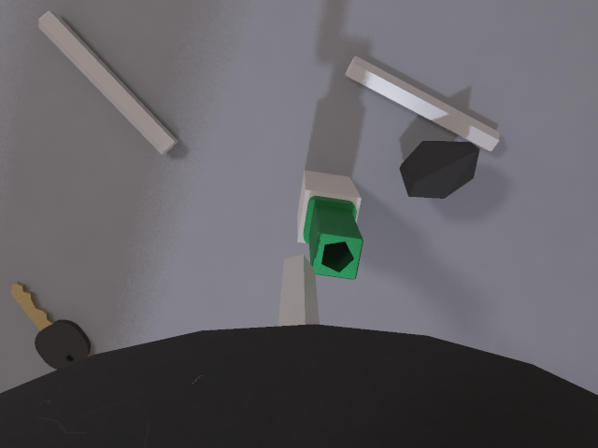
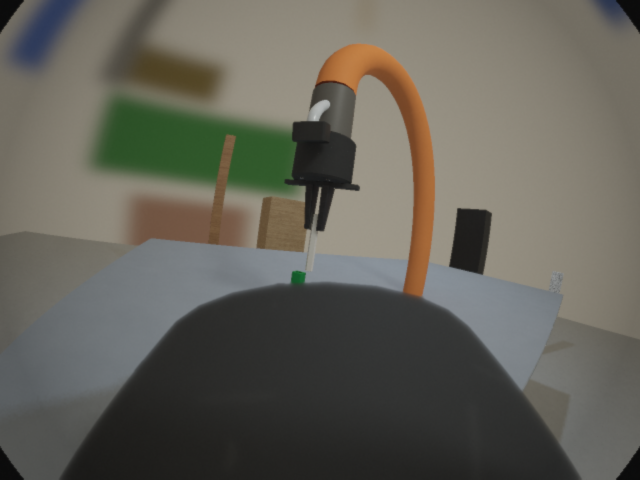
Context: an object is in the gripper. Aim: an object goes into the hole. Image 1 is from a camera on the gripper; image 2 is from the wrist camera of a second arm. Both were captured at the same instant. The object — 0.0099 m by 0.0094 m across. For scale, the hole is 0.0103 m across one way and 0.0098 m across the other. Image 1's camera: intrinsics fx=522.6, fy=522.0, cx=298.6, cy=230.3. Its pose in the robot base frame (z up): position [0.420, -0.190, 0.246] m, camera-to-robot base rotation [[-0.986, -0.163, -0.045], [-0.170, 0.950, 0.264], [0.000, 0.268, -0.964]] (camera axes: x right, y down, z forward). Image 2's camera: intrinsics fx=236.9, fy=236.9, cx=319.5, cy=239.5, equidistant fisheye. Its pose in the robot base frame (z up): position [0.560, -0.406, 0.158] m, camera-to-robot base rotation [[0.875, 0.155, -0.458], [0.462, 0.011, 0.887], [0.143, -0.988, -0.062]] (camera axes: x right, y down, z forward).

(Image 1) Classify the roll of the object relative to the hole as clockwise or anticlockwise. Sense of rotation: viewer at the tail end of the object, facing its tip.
Anticlockwise
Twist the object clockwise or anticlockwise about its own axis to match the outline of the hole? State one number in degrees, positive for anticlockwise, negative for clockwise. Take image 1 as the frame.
-7
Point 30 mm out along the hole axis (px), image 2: (302, 249)
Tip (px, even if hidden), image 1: (297, 268)
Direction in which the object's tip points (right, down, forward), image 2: [-0.14, 0.99, 0.06]
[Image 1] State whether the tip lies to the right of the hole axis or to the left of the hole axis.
Left
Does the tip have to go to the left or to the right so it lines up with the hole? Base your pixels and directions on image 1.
Right
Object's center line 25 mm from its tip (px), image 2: (311, 252)
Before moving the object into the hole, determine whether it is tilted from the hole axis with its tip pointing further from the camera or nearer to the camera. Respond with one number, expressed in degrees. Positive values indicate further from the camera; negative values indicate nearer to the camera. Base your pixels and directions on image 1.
0
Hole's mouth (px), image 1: (337, 256)
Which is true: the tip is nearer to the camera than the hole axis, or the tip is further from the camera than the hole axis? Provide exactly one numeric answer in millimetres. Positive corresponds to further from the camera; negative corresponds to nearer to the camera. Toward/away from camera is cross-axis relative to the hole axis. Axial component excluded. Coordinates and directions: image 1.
1.5
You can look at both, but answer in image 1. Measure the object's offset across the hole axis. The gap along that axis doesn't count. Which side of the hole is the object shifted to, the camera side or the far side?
The far side, 1.5 mm.
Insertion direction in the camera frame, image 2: [-0.14, 0.99, 0.06]
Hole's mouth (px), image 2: (299, 272)
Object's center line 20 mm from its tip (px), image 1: (297, 294)
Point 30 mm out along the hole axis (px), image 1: (345, 293)
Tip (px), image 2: (308, 271)
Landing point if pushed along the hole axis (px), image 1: (297, 265)
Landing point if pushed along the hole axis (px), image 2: (308, 273)
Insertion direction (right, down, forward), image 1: [0.00, -0.27, 0.96]
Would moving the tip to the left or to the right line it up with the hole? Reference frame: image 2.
Left
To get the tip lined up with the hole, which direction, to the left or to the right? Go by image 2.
Left
